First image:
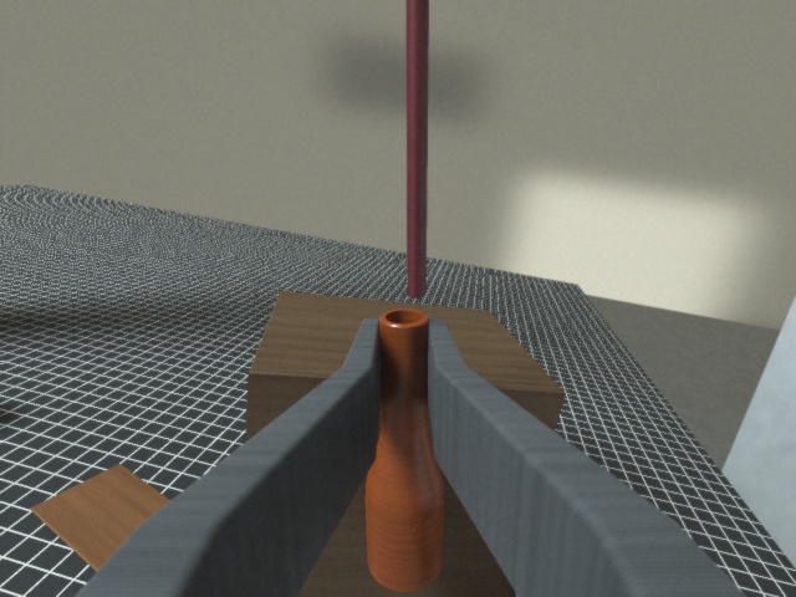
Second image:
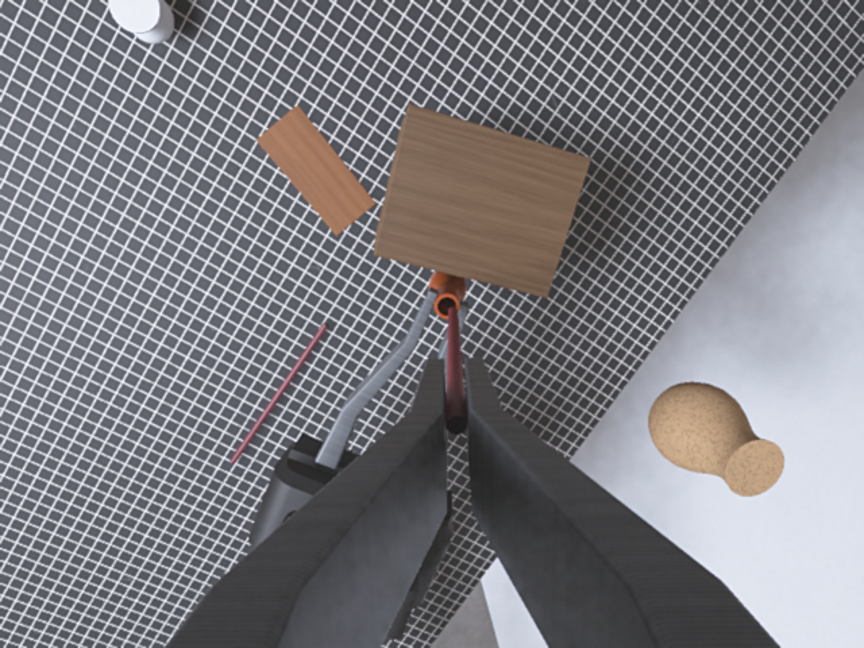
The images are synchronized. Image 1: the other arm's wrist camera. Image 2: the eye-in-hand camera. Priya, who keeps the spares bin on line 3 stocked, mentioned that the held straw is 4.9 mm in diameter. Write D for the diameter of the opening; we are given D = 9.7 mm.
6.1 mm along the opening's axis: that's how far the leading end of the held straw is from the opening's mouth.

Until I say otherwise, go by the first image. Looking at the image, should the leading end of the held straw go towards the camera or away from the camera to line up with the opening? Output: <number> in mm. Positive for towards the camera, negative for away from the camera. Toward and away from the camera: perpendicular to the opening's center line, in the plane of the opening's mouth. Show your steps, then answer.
Tip at (416, 294), opening at (404, 316)
Gap along the axis ≈ 6.1 mm
Pushed straight in, it lands at (416, 317)
Its miss has a component of 0.2 px towards the camera
Scale that way ≈ 1.39 px/mm
Offset = 0.2 / 1.39 = 0.1 mm
Answer: -0.1

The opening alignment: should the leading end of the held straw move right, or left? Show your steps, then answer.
Tip at (416, 294), opening at (404, 316)
Gap along the axis ≈ 6.1 mm
Pushed straight in, it lands at (416, 317)
Its miss has a component of 12.5 px right
Scale that way ≈ 3.86 px/mm
Offset = 12.5 / 3.86 = 3.2 mm
Answer: Left
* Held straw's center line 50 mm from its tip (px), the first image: (417, 79)
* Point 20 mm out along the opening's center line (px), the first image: (403, 240)
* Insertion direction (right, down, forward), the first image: [0.01, 0.95, 0.32]
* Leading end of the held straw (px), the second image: (453, 311)
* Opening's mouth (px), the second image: (447, 306)
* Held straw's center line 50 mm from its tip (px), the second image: (453, 337)
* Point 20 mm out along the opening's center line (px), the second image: (446, 314)
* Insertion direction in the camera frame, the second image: [0.03, -0.21, 0.98]
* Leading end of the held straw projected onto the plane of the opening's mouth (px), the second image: (453, 309)
